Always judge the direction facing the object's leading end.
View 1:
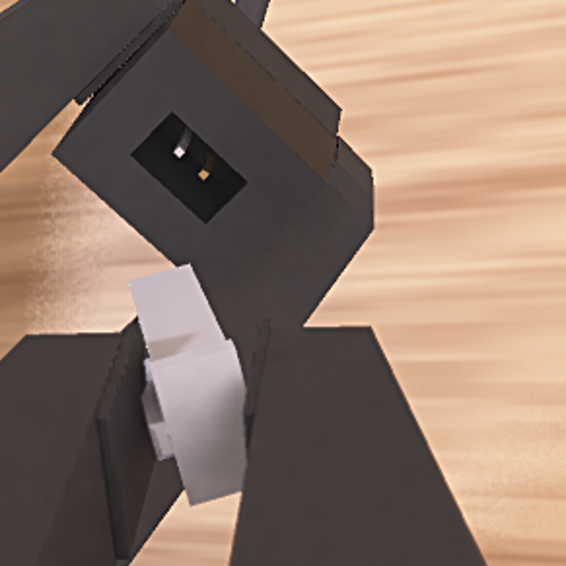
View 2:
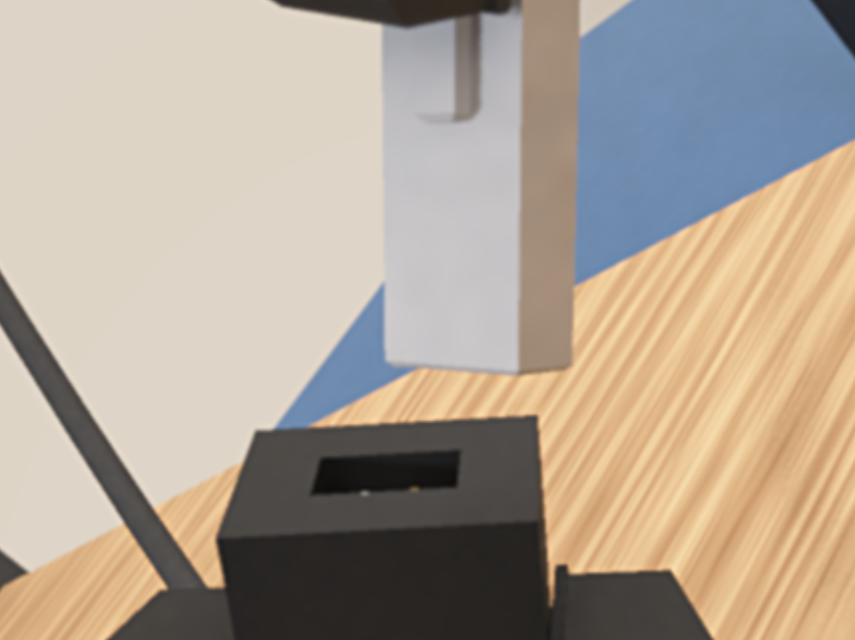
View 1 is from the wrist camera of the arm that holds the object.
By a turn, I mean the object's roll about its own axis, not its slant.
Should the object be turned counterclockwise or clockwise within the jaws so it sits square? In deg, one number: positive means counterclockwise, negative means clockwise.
11
